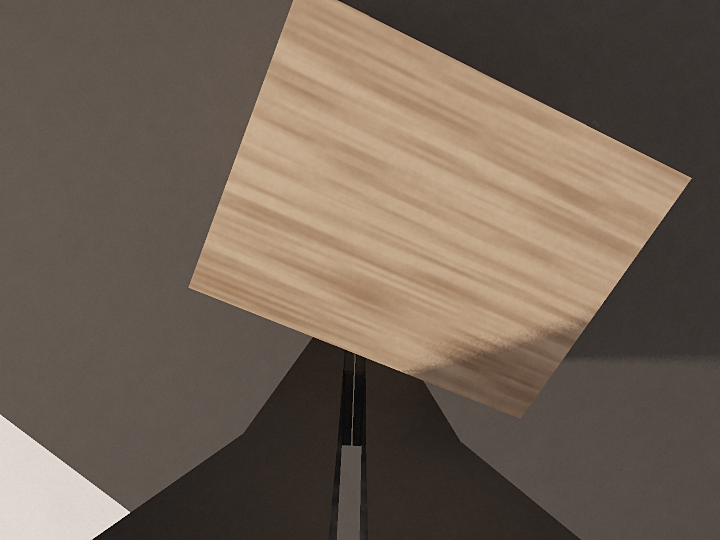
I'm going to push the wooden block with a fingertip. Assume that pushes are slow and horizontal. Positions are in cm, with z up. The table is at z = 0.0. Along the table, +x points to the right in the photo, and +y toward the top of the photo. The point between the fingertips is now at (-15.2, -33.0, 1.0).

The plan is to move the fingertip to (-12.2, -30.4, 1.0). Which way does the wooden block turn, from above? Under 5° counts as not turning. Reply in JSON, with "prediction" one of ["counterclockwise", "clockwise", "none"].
{"prediction": "counterclockwise"}

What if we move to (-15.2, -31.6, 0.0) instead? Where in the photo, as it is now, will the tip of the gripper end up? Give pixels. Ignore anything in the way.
(355, 273)

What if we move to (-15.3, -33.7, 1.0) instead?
(346, 390)
